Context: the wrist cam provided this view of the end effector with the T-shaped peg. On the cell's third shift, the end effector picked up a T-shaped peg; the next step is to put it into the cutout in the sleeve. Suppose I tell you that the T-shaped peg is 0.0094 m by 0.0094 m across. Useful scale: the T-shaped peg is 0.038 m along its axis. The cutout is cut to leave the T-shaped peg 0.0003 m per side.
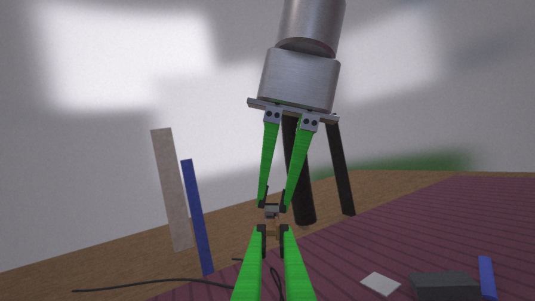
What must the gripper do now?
Tilt the T-shaped peg's rear end 14° further from the camera, pivoting on its tip. Shift the T-shaped peg 8.5 mm further from the camera. Then slide it straight in.
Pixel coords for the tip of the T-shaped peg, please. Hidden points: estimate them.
(272, 222)
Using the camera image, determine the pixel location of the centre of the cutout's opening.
(271, 218)
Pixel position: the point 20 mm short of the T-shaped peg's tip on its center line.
(272, 227)
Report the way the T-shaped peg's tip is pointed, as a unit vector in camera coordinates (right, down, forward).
[0.01, 0.15, 0.99]
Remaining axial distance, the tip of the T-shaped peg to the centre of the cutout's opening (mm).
28.0 mm
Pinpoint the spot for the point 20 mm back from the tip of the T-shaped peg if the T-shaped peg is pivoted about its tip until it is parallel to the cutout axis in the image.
(272, 233)
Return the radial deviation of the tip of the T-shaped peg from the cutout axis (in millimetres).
8.5
